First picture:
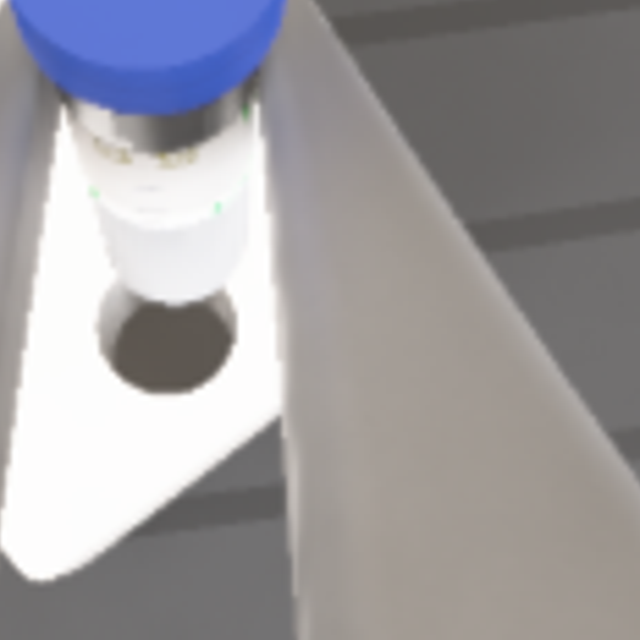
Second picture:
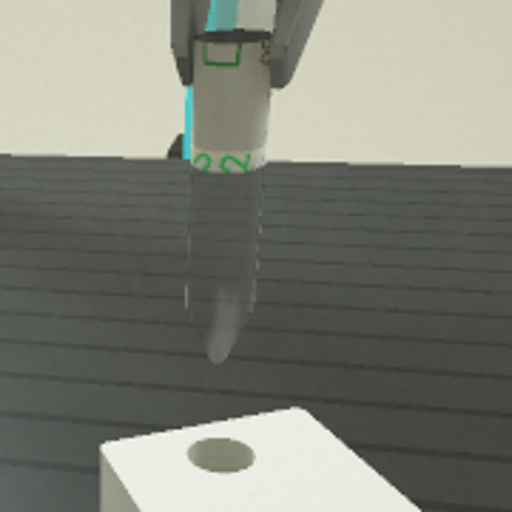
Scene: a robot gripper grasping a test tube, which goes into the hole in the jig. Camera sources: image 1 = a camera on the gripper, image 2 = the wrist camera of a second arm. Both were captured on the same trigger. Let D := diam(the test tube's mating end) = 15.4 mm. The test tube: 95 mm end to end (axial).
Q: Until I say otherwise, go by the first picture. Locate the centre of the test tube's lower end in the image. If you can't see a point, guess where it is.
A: (177, 259)
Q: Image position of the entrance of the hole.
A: (166, 326)
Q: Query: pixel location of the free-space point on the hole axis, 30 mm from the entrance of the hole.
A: (158, 298)
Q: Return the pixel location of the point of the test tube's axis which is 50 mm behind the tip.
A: (164, 131)
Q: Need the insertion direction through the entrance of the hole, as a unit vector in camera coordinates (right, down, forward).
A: [0.00, 0.26, 0.97]
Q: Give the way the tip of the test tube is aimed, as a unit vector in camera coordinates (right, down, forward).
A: [0.00, 0.33, 0.94]
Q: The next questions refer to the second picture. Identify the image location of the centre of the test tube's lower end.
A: (216, 358)
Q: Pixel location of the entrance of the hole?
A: (220, 454)
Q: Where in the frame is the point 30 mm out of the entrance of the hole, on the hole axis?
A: (229, 350)
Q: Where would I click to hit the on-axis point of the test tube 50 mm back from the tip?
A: (228, 145)
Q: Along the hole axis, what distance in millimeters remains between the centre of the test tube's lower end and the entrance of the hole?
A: 30 mm
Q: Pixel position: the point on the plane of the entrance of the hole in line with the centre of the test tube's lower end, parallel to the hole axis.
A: (209, 461)
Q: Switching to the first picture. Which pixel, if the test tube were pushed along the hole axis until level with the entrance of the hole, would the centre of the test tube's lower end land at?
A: (182, 291)
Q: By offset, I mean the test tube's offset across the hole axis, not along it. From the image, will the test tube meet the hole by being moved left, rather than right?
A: Yes
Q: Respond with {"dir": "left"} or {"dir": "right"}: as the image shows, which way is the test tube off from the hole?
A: {"dir": "right"}
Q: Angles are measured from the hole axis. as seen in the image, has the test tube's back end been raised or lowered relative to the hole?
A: it's been raised.
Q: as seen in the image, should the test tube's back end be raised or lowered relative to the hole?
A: it should be lowered.
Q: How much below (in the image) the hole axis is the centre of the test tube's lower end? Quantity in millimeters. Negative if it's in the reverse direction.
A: -4
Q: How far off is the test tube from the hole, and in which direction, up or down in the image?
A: 4 mm up
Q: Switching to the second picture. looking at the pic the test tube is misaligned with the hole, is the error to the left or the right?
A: to the left
